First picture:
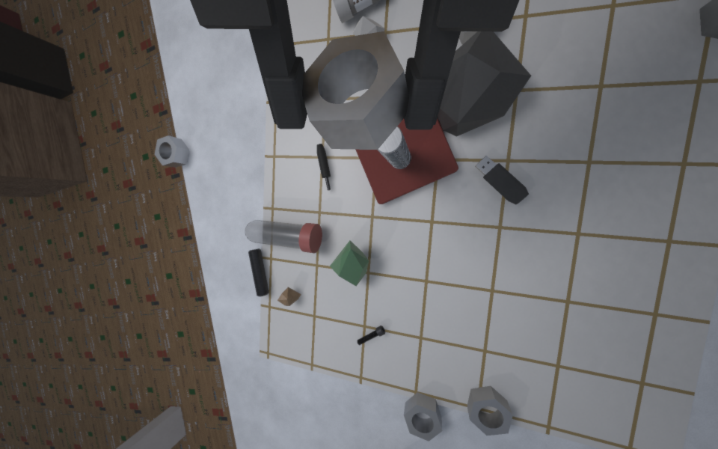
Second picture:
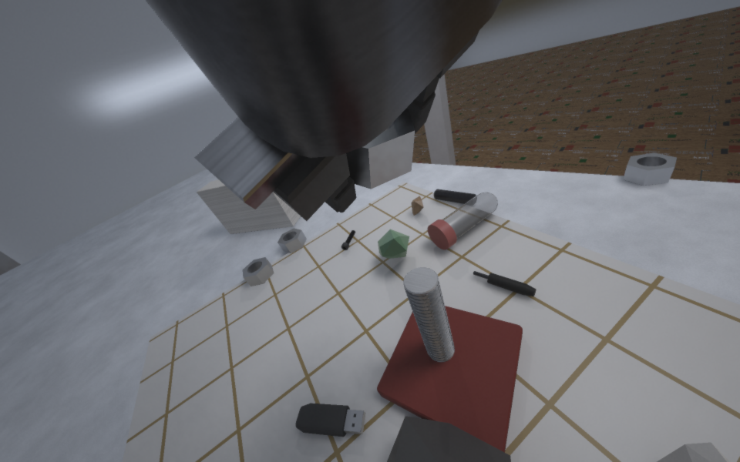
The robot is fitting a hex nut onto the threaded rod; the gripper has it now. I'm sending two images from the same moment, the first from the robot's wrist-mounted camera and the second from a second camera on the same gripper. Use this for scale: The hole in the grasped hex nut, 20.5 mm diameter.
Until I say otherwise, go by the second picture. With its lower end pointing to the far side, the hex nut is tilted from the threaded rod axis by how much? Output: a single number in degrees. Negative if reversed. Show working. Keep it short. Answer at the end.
Lower end at [369, 160]
10 mm back along its center line: [368, 138]
If it were straight, that would be at [361, 137]
The difference has a component of 1.8 px to the near side
At about 0.72 px/mm, that's 1.8 / 0.72 = 2.5 mm
Its upper end leans asin(2.5 / 10) = 14° that way, so its lower end points to the far side
Answer: 14
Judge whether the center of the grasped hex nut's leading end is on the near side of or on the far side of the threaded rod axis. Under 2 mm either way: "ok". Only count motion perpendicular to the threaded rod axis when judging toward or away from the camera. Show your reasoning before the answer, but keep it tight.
The second picture: lower end at [369, 160], threaded rod at [420, 279]
The first picture: lower end at [362, 111], threaded rod at [387, 138]
Let g be the gap along the axis, d the offset away from the second picture's camera, and s the offset to the right in the second picture
s ≈ -6.1 mm
In the second picture it looks 51.6 mm out along the axis: 0.67 g + 0.74 d + 0.02 s = 51.6
In the first picture it looks -2.5 mm across the axis (right is positive): -0.89 d - 0.45 s = -2.5
Solving: g = 70.7 mm, d = 5.9 mm
Answer: far side
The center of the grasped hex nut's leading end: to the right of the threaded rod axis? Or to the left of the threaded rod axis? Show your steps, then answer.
Lower end at [369, 160], threaded rod at [420, 279]
Gap along the axis ≈ 70.8 mm
Pushed straight on, it lands at [407, 274]
Its miss has a component of 10.9 px left
Scale that way ≈ 1.8 px/mm
Offset = 10.9 / 1.8 = 6.1 mm
Answer: left
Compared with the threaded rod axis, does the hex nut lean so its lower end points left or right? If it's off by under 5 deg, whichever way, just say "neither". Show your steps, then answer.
Lower end at [369, 160]
10 mm back along its center line: [368, 138]
If it were straight, that would be at [361, 137]
The difference has a component of 5.8 px right
At about 2.59 px/mm, that's 5.8 / 2.59 = 2.2 mm
Its upper end leans asin(2.2 / 10) = 13° that way, so its lower end points left
Answer: left
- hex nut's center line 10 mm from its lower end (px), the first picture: [354, 92]
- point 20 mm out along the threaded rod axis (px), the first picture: [381, 129]
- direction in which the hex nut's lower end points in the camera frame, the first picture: [0.32, 0.26, 0.91]
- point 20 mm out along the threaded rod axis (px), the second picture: [412, 253]
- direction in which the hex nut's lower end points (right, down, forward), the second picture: [0.05, 0.64, 0.76]
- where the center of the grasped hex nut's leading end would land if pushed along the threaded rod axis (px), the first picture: [390, 150]
